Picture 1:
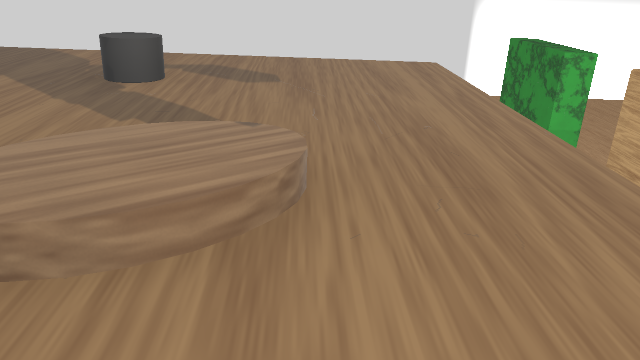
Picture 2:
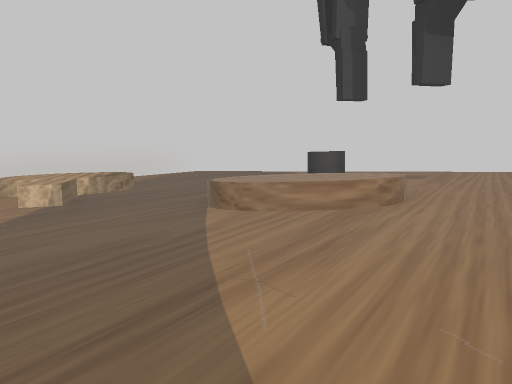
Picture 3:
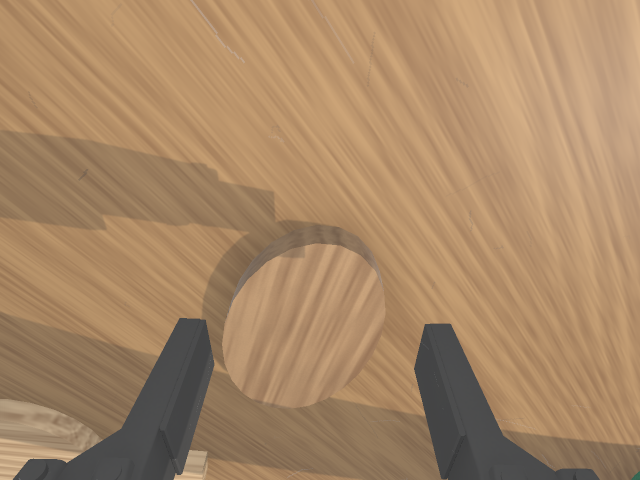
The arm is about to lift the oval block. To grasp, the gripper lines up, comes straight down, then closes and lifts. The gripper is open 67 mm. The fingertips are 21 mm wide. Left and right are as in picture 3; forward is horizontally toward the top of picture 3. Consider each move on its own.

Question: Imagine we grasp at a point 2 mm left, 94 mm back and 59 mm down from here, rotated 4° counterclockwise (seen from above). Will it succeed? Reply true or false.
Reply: false

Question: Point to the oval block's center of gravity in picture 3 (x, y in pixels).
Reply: (301, 328)

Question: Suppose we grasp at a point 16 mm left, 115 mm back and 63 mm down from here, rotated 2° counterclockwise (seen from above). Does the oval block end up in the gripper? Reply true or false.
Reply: false

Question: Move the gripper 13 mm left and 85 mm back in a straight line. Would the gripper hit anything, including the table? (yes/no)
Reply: no

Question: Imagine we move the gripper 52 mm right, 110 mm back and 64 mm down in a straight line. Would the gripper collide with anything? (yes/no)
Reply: yes

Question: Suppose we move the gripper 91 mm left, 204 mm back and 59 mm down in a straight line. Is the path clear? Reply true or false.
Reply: false
